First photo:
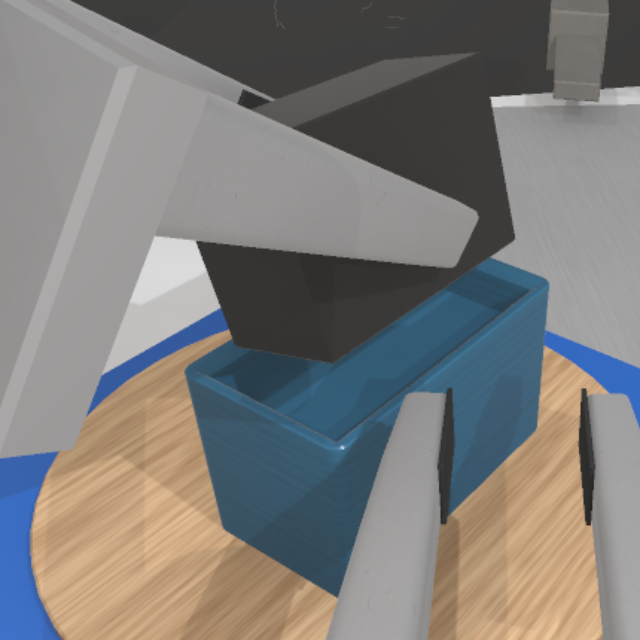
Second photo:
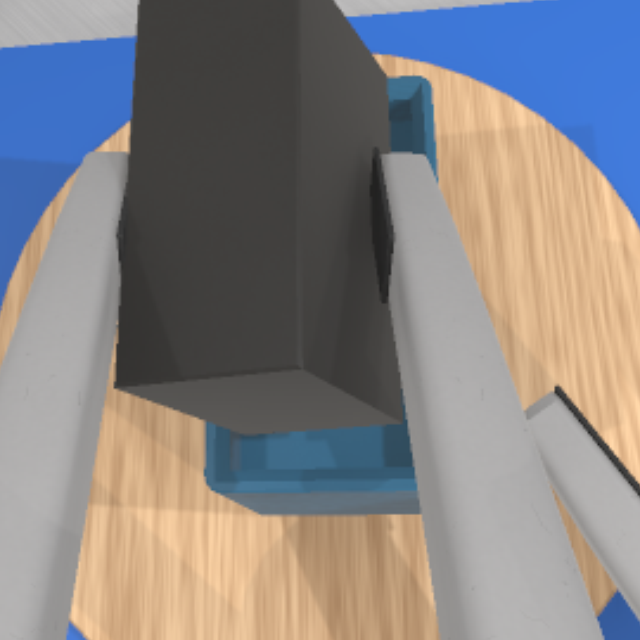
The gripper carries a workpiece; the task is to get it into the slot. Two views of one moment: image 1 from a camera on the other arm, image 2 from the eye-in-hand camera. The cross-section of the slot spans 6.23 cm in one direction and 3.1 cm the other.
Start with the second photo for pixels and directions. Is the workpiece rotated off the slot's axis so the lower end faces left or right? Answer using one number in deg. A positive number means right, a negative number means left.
15

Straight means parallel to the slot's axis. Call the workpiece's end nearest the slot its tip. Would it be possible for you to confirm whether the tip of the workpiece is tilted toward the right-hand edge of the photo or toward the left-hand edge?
It is tilted toward the right-hand edge.

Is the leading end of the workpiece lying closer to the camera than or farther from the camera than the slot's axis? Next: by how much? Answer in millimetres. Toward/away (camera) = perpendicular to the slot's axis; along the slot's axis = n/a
Farther, 1 mm

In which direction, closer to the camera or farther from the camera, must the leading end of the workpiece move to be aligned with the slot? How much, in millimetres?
Closer, 1 mm

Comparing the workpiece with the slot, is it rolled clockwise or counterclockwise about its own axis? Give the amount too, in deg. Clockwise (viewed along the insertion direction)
0°

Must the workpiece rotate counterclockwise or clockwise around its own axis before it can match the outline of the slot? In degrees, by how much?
0°

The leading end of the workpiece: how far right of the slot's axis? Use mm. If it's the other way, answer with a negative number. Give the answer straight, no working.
0

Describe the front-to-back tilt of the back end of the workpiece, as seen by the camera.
Leaning away from the camera

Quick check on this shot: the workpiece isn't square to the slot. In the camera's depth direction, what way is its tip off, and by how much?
Toward the camera, 5°
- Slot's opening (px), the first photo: x=382, y=321
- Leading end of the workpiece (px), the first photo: x=385, y=291
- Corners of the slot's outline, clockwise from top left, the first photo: x=206, y=367, x=417, y=238, x=531, y=282, x=335, y=433
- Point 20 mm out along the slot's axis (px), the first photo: x=377, y=230
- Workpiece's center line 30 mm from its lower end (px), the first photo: x=343, y=134
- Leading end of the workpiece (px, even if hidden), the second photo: x=319, y=250
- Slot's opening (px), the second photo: x=323, y=270
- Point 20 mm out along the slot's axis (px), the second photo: x=308, y=228
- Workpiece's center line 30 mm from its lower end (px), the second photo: x=234, y=179
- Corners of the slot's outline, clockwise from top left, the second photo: x=232, y=106, x=410, y=93, x=431, y=464, x=227, y=468
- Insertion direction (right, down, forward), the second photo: [0.17, 0.36, 0.92]
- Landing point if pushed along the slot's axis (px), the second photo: x=324, y=263
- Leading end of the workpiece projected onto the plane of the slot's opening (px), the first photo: x=387, y=318

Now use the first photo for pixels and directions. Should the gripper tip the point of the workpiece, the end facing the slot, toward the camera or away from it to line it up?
Away from it

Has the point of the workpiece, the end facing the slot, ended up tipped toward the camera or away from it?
Toward the camera
